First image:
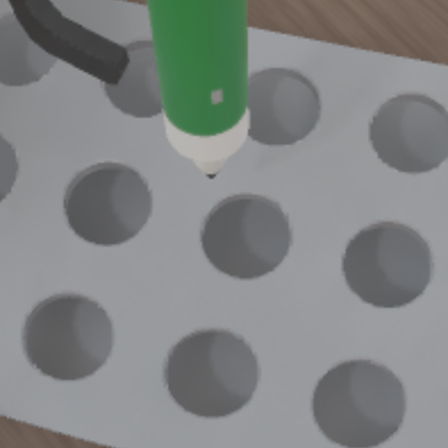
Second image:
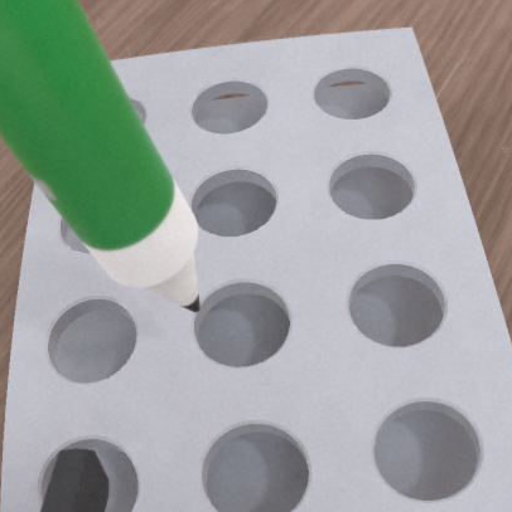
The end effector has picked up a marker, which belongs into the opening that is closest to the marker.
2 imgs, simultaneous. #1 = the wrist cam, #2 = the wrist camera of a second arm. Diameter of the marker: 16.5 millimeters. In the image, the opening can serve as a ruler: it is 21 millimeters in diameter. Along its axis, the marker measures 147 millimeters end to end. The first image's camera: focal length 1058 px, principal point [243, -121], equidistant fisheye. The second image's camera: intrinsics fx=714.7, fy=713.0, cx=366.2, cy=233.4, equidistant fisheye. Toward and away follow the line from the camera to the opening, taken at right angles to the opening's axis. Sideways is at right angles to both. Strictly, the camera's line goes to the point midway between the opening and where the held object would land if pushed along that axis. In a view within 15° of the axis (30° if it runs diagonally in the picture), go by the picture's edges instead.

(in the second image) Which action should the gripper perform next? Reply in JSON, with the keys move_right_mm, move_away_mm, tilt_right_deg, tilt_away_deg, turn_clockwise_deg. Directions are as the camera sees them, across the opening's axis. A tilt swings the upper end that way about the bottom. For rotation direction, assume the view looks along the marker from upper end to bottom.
{"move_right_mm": 7.8, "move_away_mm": 7.3, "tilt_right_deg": 9, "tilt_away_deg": 0, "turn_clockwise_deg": 0}

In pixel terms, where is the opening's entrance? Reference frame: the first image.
[246, 234]

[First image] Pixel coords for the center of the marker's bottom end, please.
[211, 175]

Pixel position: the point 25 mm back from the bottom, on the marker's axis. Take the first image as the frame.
[206, 120]

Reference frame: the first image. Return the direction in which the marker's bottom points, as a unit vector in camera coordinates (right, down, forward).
[0.01, 0.67, 0.74]

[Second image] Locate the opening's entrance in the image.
[241, 321]

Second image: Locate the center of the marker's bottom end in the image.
[195, 308]

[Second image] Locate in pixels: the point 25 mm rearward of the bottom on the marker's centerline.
[143, 234]

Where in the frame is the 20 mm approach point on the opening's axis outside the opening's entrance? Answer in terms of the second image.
[227, 271]

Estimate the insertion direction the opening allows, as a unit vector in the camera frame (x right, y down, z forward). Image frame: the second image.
[-0.01, 0.59, 0.81]

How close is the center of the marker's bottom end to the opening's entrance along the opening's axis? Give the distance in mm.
22 mm

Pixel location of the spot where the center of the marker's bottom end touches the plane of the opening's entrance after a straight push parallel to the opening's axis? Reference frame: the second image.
[215, 361]

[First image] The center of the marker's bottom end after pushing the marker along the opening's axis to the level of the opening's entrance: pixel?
[215, 203]

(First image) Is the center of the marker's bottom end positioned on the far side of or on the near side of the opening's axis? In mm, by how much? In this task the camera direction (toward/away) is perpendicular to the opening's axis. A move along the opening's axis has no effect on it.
Far side, 8 mm

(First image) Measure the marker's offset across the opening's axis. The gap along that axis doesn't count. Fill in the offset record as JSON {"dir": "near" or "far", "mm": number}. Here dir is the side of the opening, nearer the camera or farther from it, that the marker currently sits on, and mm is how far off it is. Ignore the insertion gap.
{"dir": "far", "mm": 8}

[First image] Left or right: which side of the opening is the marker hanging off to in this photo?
left

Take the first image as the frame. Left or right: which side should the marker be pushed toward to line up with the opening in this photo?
right
